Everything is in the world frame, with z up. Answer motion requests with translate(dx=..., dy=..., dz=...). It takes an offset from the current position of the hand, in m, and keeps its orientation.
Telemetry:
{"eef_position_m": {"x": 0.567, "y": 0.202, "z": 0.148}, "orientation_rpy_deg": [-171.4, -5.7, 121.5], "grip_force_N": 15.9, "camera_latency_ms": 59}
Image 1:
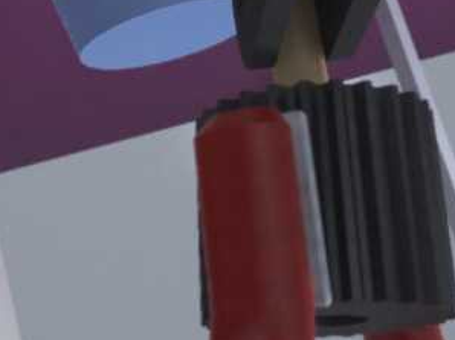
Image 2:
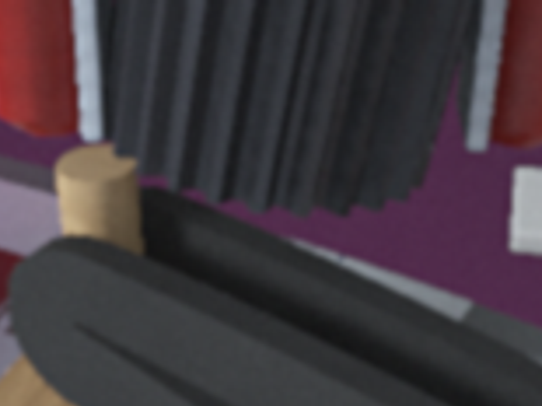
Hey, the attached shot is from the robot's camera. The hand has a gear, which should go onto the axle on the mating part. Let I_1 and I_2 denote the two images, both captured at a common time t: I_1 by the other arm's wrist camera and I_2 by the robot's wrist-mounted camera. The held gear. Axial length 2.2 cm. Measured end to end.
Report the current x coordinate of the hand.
0.567 m
